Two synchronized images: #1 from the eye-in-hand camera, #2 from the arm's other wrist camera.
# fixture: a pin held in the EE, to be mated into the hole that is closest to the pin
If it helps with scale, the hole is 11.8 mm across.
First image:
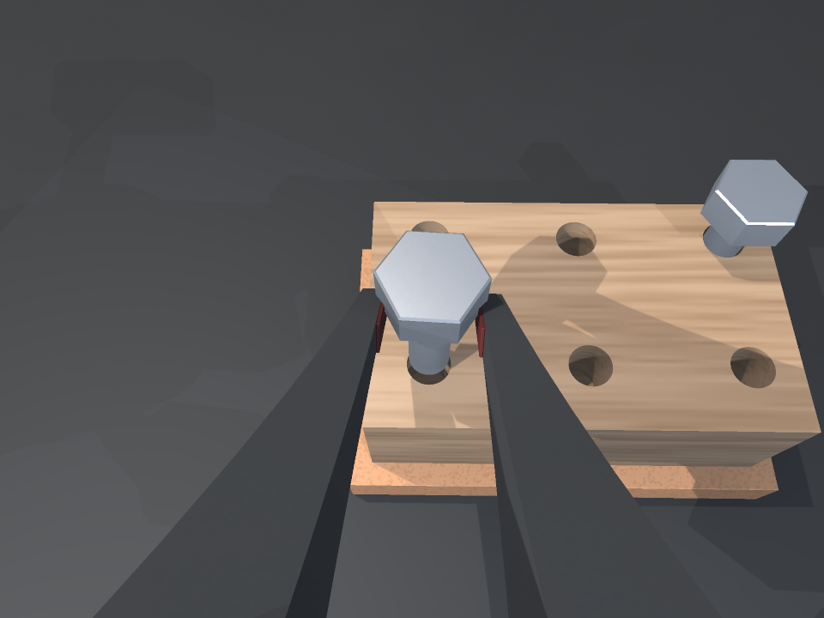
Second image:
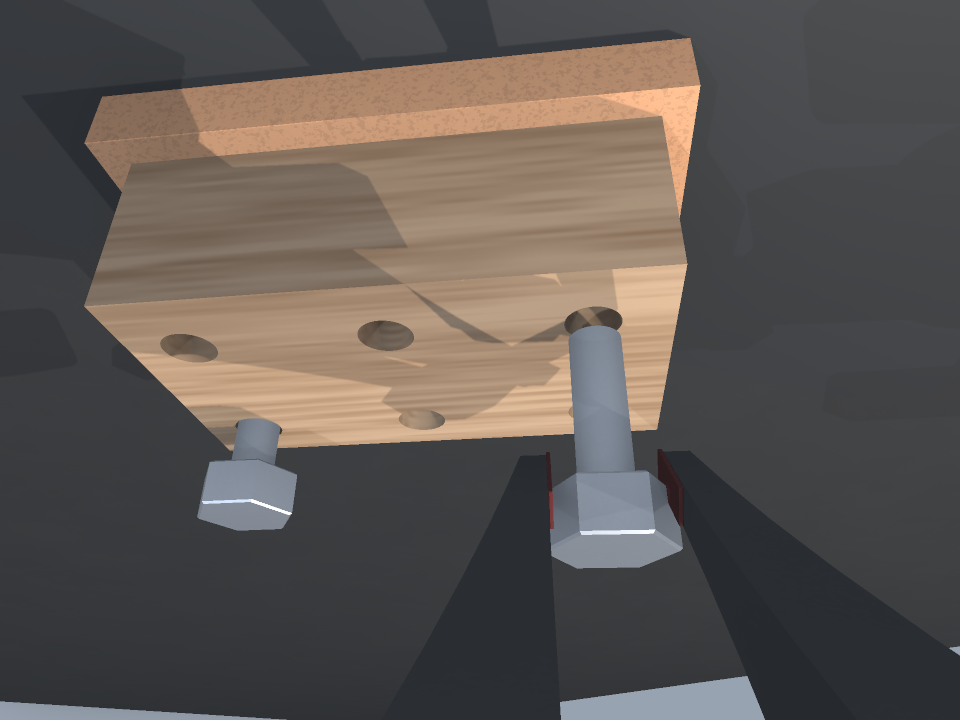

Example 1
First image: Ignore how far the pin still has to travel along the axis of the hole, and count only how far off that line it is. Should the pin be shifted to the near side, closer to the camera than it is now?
Yes
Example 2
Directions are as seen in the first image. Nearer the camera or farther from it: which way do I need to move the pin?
Nearer the camera.
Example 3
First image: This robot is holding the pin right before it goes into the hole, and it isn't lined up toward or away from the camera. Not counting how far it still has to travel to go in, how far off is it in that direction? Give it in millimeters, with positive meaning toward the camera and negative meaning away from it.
-0.8 mm
